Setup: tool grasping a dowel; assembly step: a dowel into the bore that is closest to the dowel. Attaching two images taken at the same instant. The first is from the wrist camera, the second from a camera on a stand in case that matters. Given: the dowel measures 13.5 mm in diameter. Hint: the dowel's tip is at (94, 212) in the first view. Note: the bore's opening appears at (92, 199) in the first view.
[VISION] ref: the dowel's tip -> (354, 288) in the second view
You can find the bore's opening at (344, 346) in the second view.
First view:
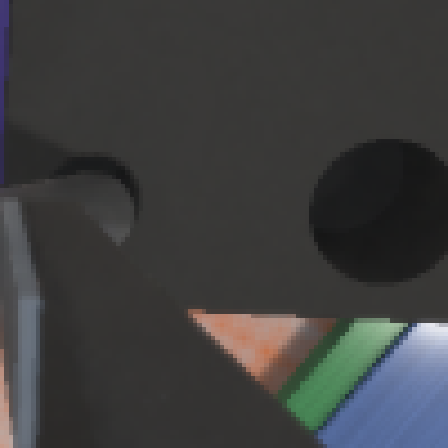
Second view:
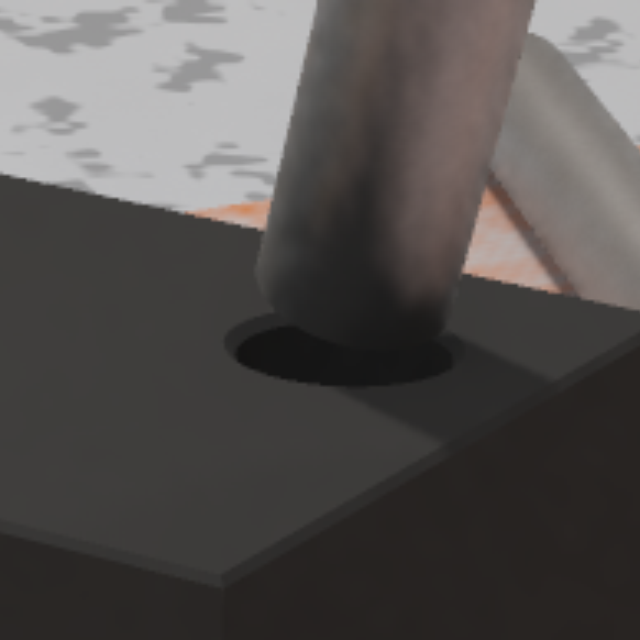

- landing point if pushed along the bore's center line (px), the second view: (352, 340)
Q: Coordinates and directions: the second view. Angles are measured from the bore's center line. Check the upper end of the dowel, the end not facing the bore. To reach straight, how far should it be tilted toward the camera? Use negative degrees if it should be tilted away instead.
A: -16.7°
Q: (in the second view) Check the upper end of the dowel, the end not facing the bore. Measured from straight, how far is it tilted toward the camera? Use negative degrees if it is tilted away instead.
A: 16.7°
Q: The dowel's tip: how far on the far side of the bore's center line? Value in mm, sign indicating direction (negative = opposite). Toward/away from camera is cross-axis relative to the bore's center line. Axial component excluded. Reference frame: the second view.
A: 1.1
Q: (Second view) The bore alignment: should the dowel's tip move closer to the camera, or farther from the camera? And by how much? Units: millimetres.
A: closer, 1.1 mm
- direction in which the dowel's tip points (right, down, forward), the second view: [-0.24, 0.67, 0.71]
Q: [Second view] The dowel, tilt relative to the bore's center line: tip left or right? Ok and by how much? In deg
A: left, 10.6°
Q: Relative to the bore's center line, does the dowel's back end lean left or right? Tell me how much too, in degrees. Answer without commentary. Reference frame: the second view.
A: right, 10.6°
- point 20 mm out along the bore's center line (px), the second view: (352, 49)
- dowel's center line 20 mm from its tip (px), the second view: (418, 32)
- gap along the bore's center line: 3.6 mm
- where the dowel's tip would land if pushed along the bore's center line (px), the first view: (92, 206)
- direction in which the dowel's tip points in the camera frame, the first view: [0.34, -0.02, 0.94]
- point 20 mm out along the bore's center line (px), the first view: (100, 231)
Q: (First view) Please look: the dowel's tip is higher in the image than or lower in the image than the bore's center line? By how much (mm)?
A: lower, 1.2 mm
